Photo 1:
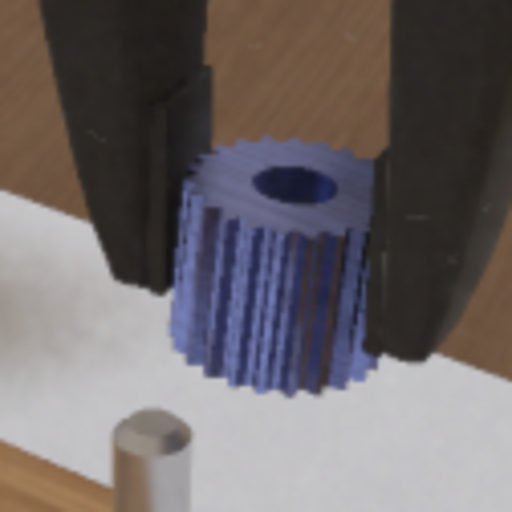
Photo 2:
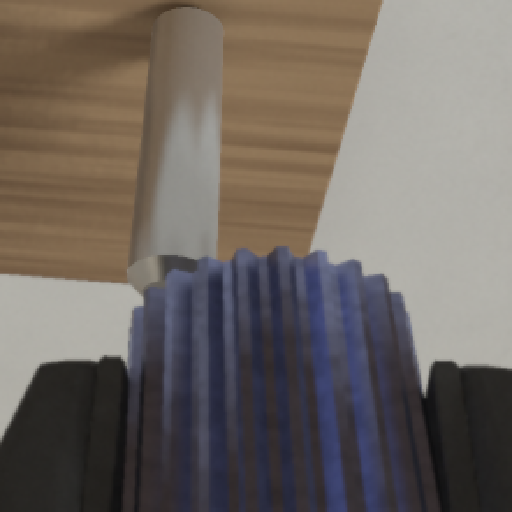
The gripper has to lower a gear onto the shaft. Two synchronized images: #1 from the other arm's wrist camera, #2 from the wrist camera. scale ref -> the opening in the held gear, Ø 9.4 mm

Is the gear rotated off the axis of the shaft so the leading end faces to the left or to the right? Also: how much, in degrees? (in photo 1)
4° left

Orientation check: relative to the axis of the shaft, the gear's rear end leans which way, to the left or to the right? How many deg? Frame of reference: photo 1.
4° right

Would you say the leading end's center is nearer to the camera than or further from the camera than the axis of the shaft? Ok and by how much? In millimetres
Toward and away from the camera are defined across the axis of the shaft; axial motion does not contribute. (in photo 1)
5.2 mm further

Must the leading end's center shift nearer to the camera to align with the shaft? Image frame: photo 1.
Yes

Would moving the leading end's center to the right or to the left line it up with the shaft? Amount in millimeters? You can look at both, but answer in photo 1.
13.5 mm left

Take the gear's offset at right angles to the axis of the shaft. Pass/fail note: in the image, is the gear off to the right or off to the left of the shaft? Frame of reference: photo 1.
Off to the right

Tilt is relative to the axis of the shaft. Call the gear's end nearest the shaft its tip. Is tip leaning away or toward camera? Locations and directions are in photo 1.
toward
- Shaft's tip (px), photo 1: [152, 422]
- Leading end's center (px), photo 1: [274, 341]
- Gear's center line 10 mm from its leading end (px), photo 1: [284, 264]
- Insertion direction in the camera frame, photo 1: [0.04, 0.84, 0.54]
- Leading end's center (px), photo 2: [269, 327]
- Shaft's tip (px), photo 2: [170, 294]
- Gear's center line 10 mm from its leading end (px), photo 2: [276, 453]
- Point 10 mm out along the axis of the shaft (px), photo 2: [163, 401]
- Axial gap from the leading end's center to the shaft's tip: 8.1 mm
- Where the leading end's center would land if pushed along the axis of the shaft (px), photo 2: [268, 239]
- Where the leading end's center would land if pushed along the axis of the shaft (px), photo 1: [272, 400]

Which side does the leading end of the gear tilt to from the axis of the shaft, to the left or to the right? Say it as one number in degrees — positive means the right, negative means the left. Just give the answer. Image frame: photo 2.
-3

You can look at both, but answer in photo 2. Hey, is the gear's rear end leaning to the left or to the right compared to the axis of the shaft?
Right
